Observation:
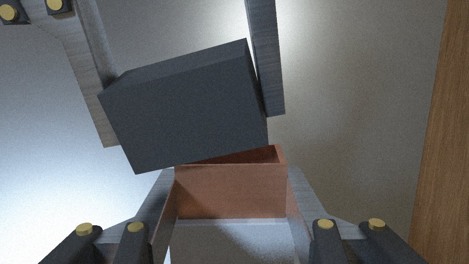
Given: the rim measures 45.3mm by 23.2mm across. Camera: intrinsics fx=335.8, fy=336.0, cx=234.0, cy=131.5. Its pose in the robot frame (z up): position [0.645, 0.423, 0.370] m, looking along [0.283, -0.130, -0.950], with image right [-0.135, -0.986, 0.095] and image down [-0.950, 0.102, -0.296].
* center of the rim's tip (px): (230, 154)
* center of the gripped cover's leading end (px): (204, 142)
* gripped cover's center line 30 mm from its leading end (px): (178, 69)
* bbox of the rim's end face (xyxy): [174, 143, 287, 165]
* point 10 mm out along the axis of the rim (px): (230, 132)
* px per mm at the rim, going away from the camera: 0.9
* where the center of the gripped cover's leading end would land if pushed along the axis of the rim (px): (206, 166)
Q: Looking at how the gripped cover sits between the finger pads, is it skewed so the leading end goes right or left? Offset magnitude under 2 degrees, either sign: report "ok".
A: right
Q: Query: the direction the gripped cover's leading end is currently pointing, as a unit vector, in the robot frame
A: [-0.74, -0.24, -0.63]
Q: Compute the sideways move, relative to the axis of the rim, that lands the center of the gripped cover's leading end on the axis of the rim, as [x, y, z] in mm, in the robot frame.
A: [6.2, -11.6, -9.4]
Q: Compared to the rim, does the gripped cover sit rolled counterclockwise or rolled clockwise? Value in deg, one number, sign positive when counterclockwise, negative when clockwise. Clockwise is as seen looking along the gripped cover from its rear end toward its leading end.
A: -5
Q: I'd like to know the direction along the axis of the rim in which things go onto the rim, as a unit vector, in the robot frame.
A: [-0.81, 0.04, -0.58]
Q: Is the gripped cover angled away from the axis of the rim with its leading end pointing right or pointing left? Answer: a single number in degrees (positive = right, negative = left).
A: +16
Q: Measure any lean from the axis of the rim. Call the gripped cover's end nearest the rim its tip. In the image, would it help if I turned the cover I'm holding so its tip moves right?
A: No
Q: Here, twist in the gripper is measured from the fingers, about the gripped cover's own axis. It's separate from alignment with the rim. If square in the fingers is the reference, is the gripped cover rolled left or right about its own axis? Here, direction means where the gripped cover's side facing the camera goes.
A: left
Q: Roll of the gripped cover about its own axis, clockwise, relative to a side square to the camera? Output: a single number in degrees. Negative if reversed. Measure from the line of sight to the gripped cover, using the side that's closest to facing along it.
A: +17
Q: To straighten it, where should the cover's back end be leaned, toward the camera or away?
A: It should be leaned away from the camera.
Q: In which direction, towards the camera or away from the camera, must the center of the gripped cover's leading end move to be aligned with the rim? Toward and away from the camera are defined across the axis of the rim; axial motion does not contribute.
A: away
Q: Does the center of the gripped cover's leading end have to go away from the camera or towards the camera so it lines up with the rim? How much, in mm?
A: away, 12.4 mm
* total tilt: 17 degrees
